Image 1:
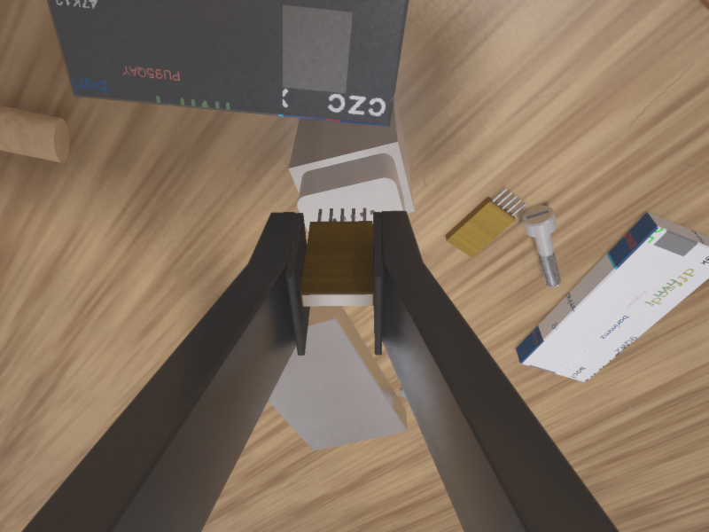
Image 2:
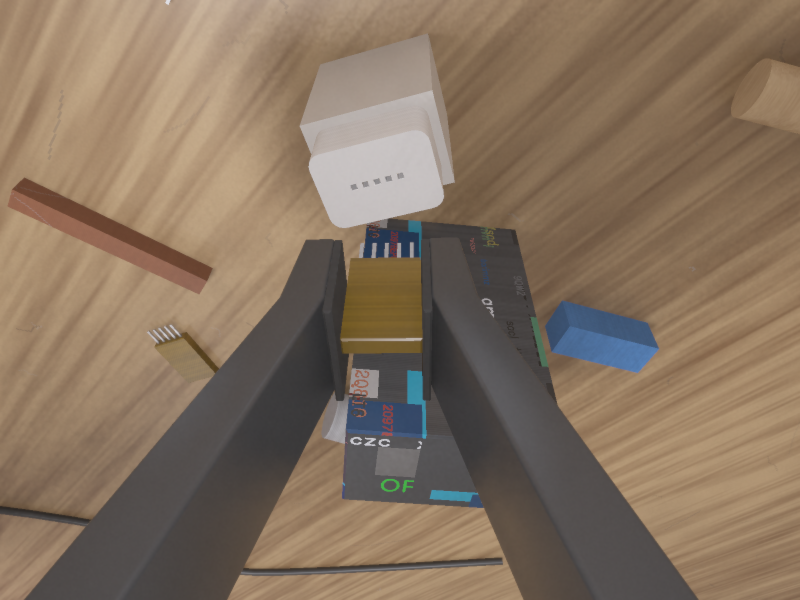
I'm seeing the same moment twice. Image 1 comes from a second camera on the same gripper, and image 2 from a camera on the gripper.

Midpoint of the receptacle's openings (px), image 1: [353, 216]
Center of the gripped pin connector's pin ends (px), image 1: [342, 209]
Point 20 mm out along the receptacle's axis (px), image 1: [351, 268]
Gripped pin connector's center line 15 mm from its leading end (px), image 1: [340, 251]
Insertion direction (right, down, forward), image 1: [0.01, -0.66, 0.75]
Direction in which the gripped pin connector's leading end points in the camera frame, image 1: [0.01, -0.66, 0.75]
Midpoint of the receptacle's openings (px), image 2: [377, 181]
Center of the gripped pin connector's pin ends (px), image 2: [387, 244]
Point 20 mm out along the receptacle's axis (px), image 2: [372, 237]
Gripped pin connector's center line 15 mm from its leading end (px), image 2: [384, 291]
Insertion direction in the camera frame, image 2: [0.01, -0.66, 0.75]
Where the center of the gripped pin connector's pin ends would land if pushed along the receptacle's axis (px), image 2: [388, 218]
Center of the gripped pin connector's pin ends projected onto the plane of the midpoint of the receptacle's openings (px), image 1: [343, 186]
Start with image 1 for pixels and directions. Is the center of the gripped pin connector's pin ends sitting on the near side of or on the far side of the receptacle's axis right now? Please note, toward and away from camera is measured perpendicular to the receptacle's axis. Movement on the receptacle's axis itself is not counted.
Near side
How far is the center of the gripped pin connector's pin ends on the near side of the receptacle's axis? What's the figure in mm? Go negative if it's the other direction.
9
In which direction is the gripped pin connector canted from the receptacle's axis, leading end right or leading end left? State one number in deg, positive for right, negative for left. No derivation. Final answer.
0
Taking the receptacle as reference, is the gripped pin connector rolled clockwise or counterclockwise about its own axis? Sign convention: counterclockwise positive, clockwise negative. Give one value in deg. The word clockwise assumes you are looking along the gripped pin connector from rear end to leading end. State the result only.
-14
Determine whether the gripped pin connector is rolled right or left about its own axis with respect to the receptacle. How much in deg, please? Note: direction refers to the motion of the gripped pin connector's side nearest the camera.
Right, 14 degrees
